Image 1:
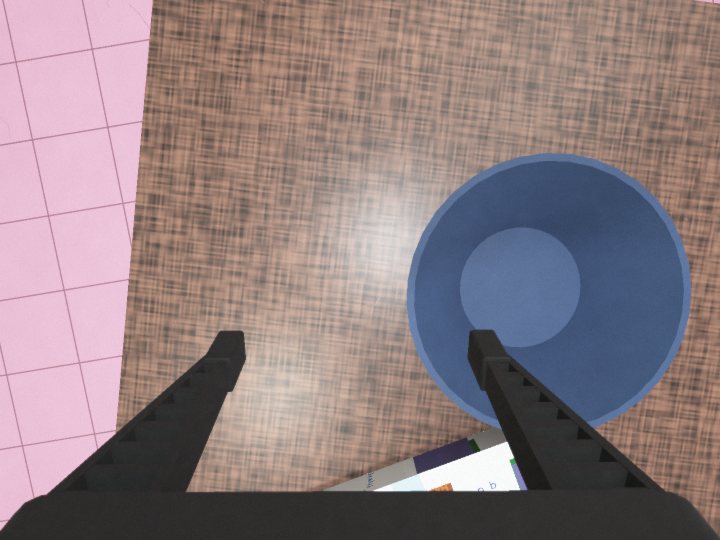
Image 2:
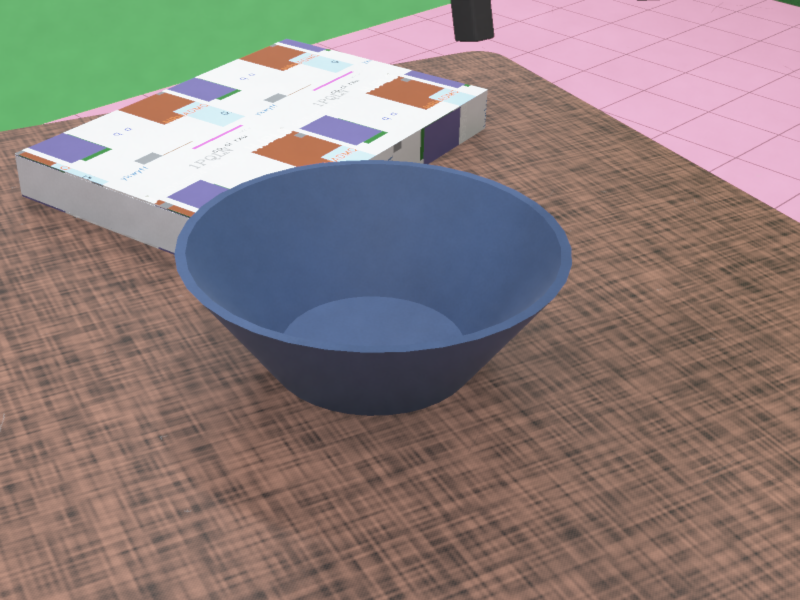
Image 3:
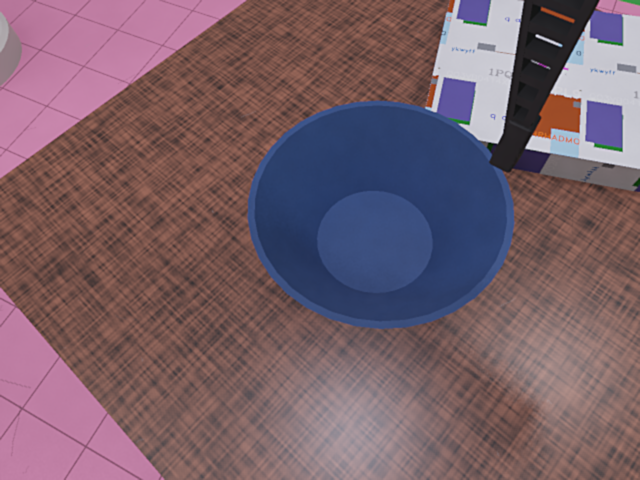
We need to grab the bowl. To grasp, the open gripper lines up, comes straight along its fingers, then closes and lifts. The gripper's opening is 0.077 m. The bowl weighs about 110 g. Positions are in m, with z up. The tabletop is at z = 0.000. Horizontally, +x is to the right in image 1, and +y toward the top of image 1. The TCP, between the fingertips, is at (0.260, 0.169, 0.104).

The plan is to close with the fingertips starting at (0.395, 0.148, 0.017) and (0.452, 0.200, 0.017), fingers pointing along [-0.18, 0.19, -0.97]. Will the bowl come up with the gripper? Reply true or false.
false
